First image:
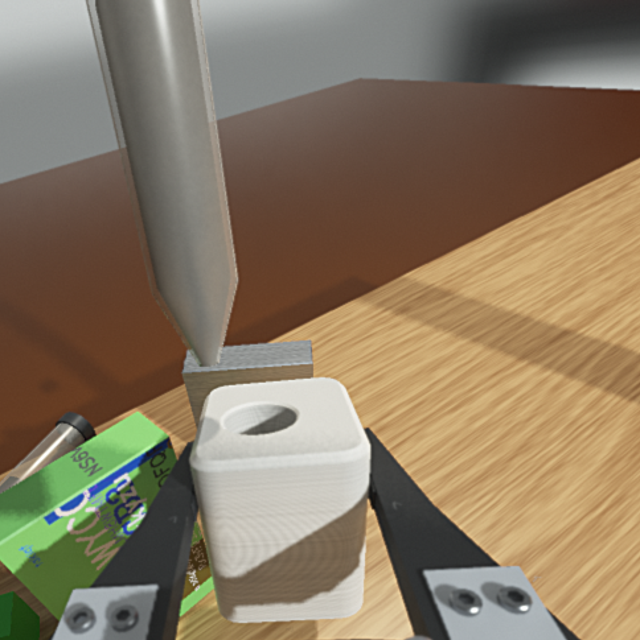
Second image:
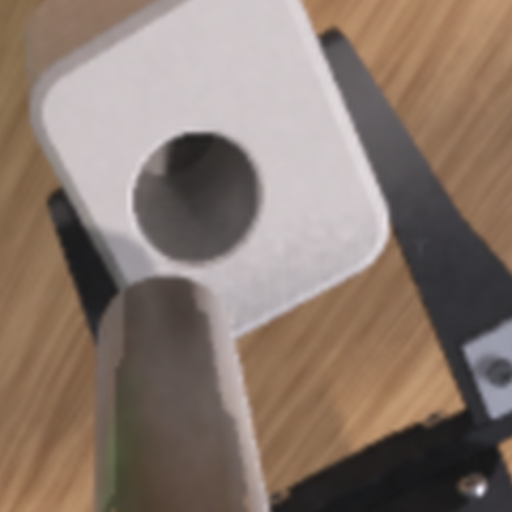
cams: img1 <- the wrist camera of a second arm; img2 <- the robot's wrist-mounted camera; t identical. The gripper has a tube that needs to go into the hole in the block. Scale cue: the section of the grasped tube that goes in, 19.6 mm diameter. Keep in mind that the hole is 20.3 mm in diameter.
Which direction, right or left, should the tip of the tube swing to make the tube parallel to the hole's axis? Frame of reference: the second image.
Left
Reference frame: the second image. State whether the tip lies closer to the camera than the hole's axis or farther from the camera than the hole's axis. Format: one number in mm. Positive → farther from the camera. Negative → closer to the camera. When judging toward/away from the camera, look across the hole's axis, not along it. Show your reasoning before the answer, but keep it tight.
The second image: tip at x=161, y=304, hole at x=196, y=200
The first image: tip at x=208, y=364, hole at x=259, y=416
Let g be the gap along the axis, d the offset away from the second image's camera, and s the offset to the right in the second image
s ≈ -9.8 mm
In the second image it looks 11.8 mm out along the axis: 0.3 g + 0.95 d + 0.06 s = 11.8
In the first image it looks 13.9 mm out along the axis: 0.91 g - 0.41 d - 0.08 s = 13.9
Solving: g = 17.8 mm, d = 7.4 mm
Final answer: +7.4
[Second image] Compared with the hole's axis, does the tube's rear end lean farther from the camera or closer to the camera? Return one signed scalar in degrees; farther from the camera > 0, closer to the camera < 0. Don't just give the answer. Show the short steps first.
If it were straight, the tube would be seen about 20° from end-on
It's seen about 18° from end-on
Its rear end leans 20 - 18 = 2° closer to the camera, so its tip points farther from the camera
Final answer: -2
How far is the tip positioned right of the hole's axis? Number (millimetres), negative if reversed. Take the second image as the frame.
-9.8
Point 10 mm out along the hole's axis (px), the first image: x=256, y=381
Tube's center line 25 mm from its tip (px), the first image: x=188, y=250
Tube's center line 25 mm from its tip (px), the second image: x=166, y=362
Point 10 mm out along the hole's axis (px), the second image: x=203, y=219
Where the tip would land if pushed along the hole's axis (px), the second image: x=152, y=266
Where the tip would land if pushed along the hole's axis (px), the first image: x=218, y=429
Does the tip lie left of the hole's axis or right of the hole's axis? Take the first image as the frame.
Left
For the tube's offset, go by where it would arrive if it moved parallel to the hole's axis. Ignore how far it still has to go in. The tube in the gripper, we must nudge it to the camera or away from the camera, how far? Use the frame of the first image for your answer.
Away from the camera, 4.8 mm.
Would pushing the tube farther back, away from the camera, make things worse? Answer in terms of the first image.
No
